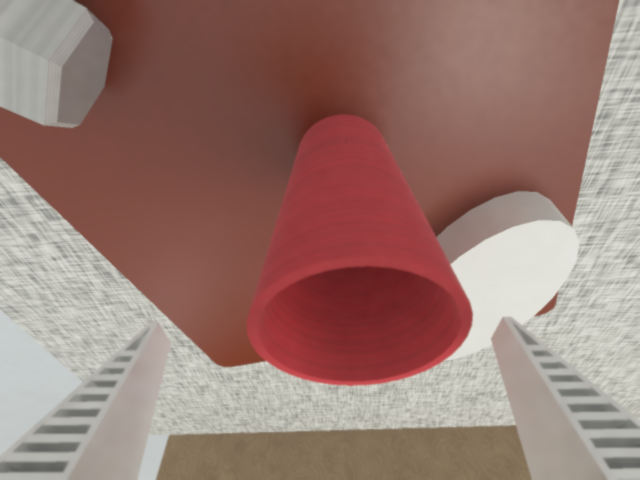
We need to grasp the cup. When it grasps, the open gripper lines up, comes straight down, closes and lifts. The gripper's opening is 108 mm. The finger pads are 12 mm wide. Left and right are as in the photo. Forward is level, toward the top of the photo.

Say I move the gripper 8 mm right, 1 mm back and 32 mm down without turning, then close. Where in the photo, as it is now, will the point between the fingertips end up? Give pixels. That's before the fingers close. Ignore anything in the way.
(347, 262)

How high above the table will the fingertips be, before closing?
81 mm

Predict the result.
It's held firmly, and lifts cleanly.

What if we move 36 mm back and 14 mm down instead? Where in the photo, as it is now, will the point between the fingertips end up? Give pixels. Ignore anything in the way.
(327, 349)

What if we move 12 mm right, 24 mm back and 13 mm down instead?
(358, 336)
